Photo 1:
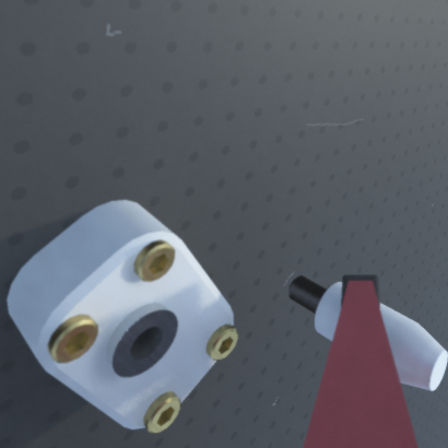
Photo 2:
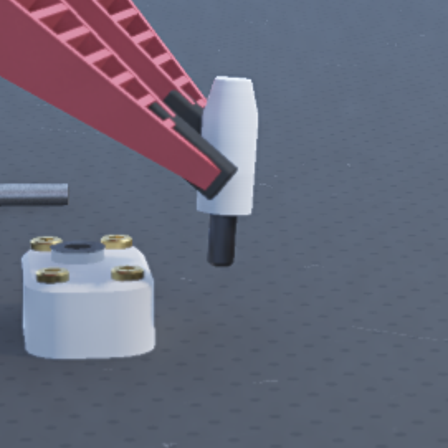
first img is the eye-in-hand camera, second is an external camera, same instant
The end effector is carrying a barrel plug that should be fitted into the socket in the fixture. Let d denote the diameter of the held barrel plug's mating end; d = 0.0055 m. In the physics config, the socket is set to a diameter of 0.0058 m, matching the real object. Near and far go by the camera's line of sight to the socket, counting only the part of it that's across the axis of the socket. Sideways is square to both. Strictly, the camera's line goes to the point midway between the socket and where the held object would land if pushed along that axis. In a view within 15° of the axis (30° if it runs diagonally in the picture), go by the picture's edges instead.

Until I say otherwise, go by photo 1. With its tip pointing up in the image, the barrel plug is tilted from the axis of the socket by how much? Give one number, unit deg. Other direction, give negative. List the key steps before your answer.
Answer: Tip at x=294, y=285
30 mm back along its center line: x=405, y=350
If it were straight, that would be at x=400, y=365
The difference has a component of 14.3 px up in the image
At about 5.58 px/mm, that's 14.3 / 5.58 = 2.6 mm
Its back end leans asin(2.6 / 30) = 5° that way, so its tip points down in the image
=> -5
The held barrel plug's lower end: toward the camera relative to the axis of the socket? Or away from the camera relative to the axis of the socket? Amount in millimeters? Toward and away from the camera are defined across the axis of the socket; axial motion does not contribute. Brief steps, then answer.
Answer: Photo 1: tip at x=294, y=285, socket at x=146, y=342
Photo 2: tip at x=219, y=265, socket at x=77, y=246
Let g be the gap along the axis, d the offset away from photo 1's camera, and s the offset downward in photo 1
s ≈ -24.4 mm
In photo 1 it looks 14.9 mm out along the axis: 0.77 g + 0.63 d + 0.1 s = 14.9
In photo 2 it looks -4.3 mm out along the axis: 0.98 g - 0.2 d - 0.03 s = -4.3
Solving: g = 0.4 mm, d = 27.1 mm
=> 27.1 mm away
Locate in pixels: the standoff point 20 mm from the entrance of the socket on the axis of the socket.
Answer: x=214, y=421
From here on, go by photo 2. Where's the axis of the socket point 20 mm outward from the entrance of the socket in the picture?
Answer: x=76, y=152
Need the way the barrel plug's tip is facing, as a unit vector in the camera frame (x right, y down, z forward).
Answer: [-0.07, 0.99, 0.08]
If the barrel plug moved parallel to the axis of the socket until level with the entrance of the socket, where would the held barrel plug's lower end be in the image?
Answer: x=219, y=267
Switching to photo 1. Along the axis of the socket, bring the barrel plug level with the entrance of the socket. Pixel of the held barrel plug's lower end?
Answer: x=293, y=285
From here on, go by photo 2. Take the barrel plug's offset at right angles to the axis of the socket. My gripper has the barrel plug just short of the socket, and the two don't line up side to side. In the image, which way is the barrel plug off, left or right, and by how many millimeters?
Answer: Right, 29.0 mm
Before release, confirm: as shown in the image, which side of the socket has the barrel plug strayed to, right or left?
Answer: Right
